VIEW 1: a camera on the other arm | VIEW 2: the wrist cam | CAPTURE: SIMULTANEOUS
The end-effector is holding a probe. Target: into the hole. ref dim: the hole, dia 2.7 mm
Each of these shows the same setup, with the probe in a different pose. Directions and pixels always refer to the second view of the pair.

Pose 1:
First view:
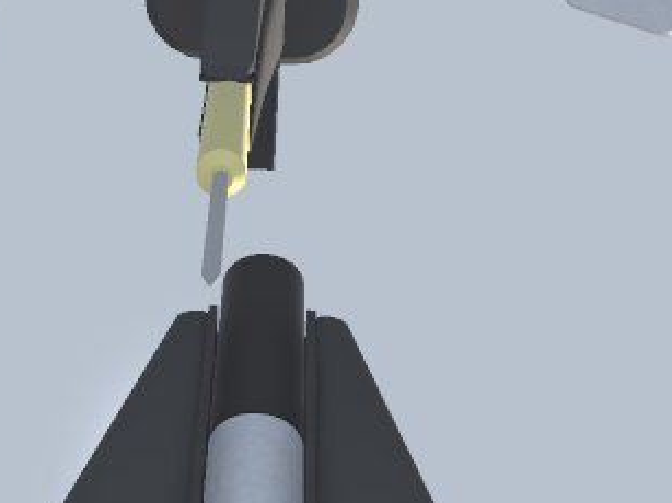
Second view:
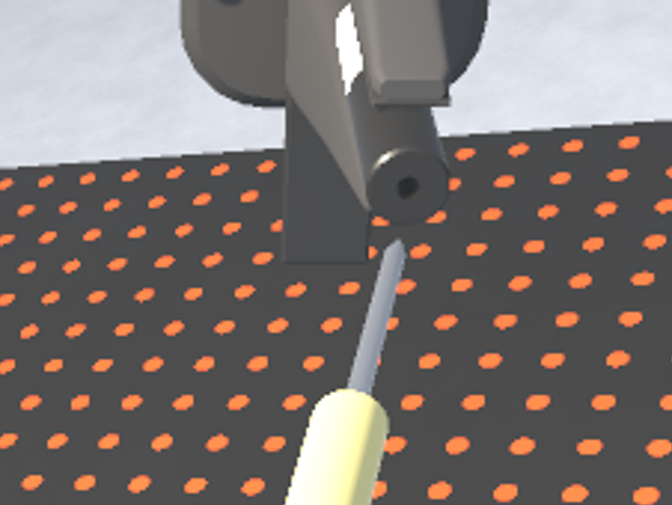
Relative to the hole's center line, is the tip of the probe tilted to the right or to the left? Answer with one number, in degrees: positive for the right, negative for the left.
12.1
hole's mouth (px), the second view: (408, 188)
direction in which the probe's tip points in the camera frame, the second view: [0.21, -0.59, 0.78]

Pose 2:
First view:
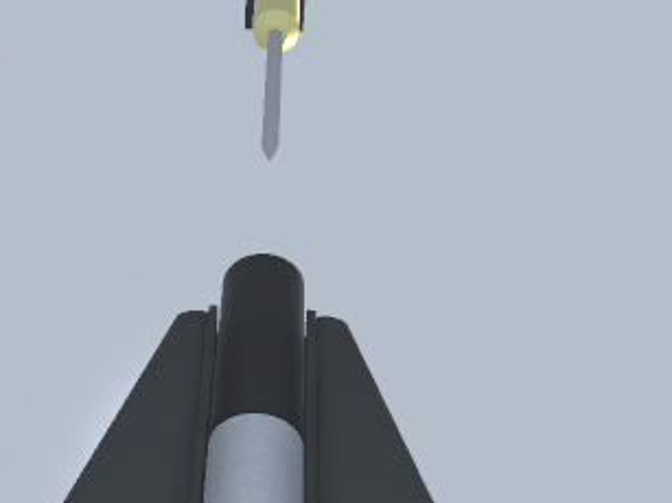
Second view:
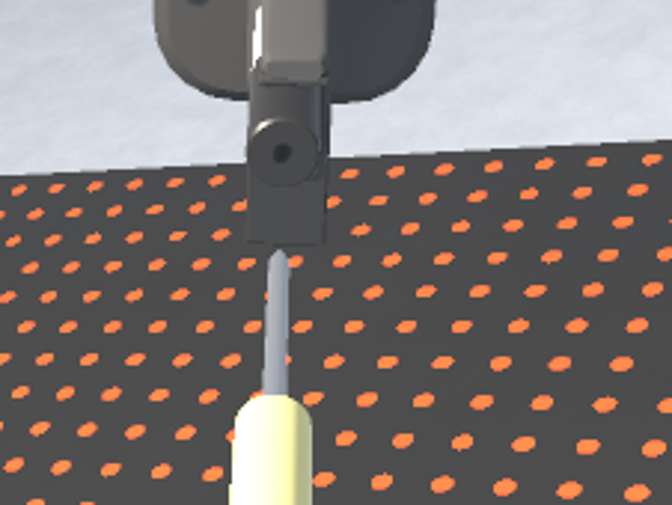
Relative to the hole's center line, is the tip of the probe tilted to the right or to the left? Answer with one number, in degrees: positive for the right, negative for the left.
0.0
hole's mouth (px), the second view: (282, 153)
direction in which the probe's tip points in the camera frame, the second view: [0.05, -0.58, 0.82]

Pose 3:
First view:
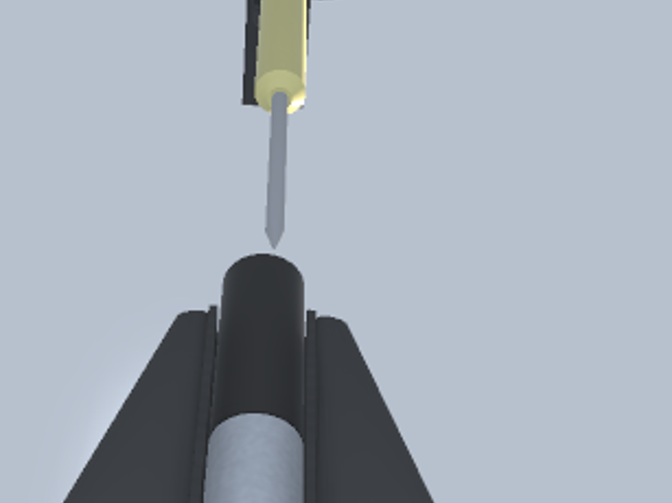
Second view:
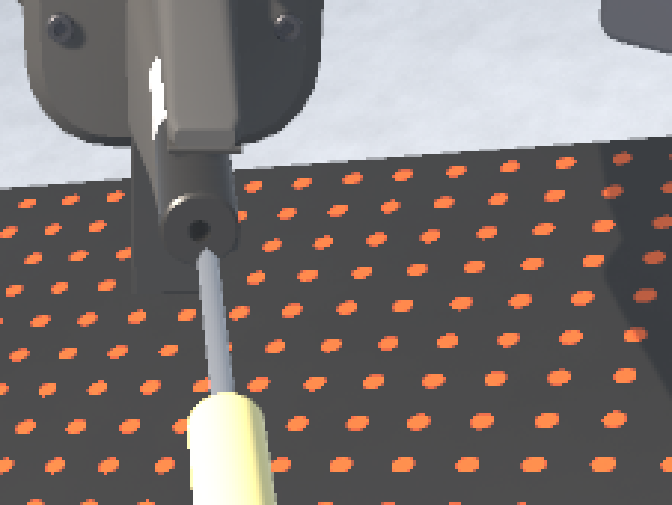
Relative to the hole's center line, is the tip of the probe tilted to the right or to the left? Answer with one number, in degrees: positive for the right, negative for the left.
0.0
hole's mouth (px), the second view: (199, 231)
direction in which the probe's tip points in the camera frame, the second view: [-0.04, -0.58, 0.82]
